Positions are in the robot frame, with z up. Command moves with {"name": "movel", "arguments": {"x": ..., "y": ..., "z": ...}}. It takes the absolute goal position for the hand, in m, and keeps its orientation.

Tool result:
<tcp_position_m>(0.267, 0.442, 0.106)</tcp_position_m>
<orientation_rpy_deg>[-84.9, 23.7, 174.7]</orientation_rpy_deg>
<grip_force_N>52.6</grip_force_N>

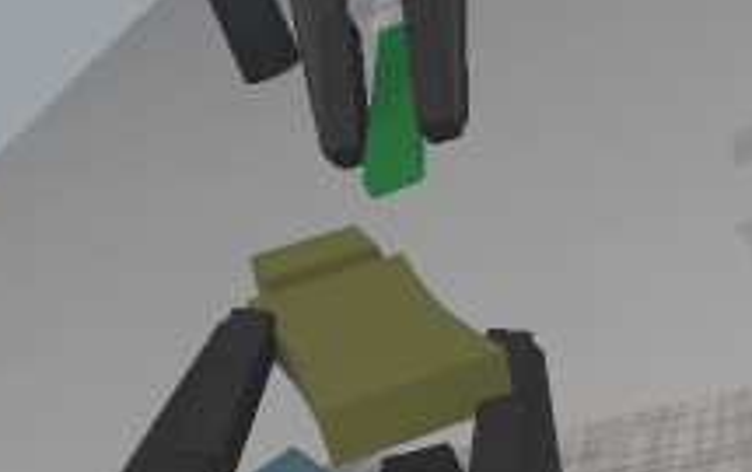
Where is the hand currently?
(0.267, 0.442, 0.106)
